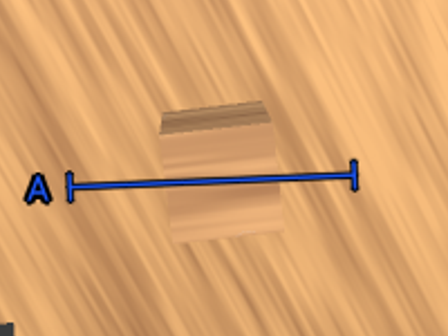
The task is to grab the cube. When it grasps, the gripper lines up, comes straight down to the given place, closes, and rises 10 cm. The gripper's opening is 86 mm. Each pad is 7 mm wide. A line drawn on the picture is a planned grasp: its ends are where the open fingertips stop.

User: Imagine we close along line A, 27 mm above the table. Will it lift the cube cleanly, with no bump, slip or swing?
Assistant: Yes
